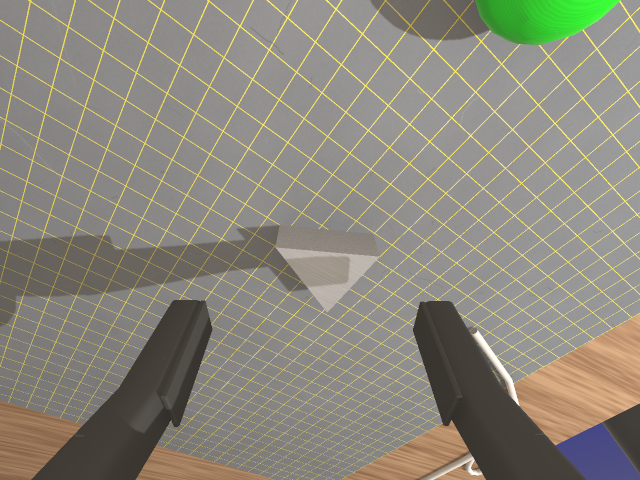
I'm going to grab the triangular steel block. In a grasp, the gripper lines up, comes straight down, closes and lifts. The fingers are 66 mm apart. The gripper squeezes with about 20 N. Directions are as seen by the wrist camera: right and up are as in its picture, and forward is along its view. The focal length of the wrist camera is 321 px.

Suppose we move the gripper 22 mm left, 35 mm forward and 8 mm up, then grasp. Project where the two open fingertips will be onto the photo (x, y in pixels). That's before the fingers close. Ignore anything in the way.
(185, 277) and (339, 278)

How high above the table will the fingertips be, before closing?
10 mm

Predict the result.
A finger hits the triangular steel block on the way in.
